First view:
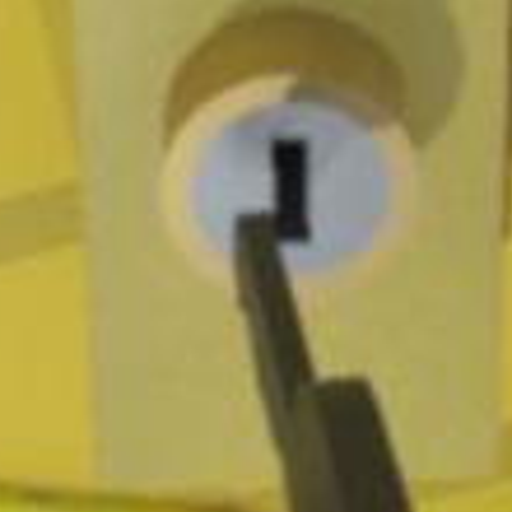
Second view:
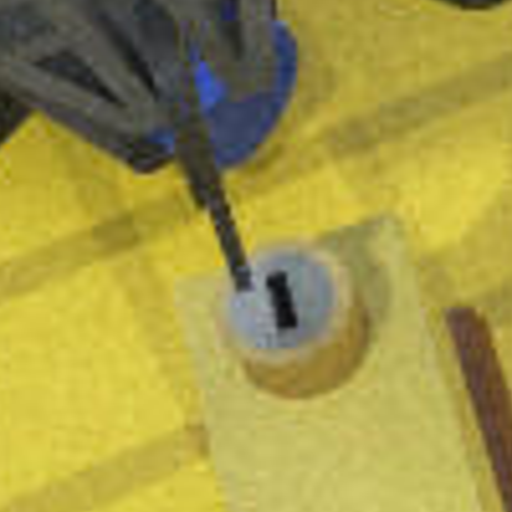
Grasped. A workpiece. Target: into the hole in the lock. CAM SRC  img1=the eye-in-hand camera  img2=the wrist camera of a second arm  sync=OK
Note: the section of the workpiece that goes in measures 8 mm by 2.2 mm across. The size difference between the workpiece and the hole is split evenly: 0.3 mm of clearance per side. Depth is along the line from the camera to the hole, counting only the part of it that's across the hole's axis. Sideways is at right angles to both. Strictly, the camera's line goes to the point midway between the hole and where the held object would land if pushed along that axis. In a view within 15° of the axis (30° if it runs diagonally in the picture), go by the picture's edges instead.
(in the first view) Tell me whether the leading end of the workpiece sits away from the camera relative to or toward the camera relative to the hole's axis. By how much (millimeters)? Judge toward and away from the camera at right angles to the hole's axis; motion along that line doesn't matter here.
0 mm

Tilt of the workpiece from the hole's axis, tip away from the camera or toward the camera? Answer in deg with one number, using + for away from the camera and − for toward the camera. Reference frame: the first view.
1

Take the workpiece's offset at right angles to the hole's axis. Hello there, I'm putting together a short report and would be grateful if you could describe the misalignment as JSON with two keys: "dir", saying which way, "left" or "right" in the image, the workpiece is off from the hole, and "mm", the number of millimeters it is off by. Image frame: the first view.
{"dir": "left", "mm": 3}

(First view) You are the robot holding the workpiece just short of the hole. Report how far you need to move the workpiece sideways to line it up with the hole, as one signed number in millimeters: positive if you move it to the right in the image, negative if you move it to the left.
+3 mm

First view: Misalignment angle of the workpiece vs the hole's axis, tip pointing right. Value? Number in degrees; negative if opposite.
-7

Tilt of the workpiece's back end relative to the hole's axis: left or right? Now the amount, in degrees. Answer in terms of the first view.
Right, 7°
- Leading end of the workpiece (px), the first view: (248, 241)
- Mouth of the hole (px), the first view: (290, 191)
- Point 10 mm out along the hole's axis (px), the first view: (294, 268)
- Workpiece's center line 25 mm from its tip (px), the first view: (306, 463)
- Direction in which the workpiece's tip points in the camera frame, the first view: [-0.18, -0.33, 0.93]
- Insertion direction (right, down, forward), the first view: [-0.05, -0.35, 0.94]
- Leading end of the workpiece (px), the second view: (242, 280)
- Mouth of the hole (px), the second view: (281, 301)
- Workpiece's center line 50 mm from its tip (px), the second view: (161, 34)
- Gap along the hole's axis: 7 mm
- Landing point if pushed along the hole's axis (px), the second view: (259, 306)
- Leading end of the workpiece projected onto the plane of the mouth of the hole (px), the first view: (247, 188)
